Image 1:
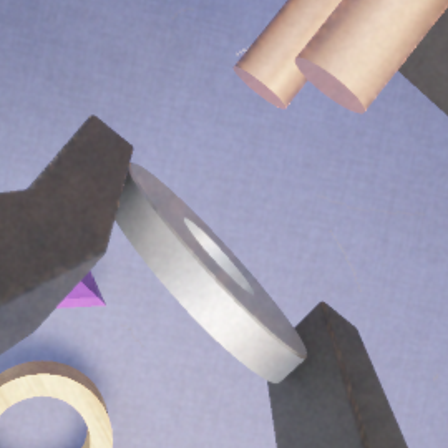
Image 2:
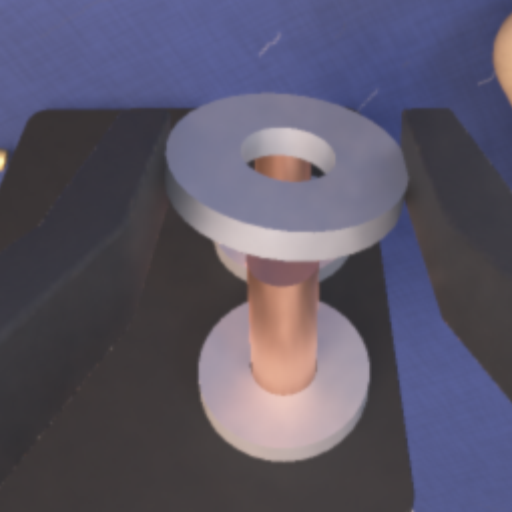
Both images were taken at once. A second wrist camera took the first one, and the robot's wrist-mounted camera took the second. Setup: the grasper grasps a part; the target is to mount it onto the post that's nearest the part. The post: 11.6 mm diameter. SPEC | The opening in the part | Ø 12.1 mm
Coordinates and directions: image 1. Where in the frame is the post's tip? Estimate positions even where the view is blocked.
x=329, y=85
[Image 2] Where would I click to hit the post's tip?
x=282, y=257
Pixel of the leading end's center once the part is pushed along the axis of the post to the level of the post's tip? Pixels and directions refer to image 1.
x=356, y=82
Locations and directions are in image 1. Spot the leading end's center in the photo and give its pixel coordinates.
x=218, y=255
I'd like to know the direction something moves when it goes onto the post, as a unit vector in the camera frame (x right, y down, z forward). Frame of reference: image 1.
[0.63, -0.78, 0.07]
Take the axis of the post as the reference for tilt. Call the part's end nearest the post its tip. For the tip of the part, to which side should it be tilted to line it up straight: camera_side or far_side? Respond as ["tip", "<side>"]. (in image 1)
["tip", "far_side"]
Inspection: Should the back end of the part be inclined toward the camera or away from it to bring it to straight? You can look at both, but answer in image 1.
The back end should be inclined 6° toward the camera.
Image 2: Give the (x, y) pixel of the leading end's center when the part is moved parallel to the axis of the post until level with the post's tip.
x=285, y=312
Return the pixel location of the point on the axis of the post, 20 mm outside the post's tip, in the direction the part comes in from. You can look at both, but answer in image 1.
x=235, y=204
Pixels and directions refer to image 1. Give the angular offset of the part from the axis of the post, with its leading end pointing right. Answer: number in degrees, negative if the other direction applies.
9
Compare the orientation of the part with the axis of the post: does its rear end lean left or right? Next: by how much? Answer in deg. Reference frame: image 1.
left, 9°
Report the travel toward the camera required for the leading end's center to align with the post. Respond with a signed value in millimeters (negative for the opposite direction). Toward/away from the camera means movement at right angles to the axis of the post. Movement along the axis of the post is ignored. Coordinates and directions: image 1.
-10.1
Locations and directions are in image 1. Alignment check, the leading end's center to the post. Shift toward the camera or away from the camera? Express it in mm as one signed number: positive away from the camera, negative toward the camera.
10.1
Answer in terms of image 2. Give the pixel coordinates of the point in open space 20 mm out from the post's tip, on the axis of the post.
x=281, y=163
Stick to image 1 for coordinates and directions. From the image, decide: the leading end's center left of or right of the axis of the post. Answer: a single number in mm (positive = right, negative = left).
2.4
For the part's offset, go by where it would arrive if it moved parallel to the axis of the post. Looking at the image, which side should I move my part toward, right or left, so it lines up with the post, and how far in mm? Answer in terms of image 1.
Left, 2.4 mm
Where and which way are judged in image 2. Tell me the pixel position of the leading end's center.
x=284, y=181
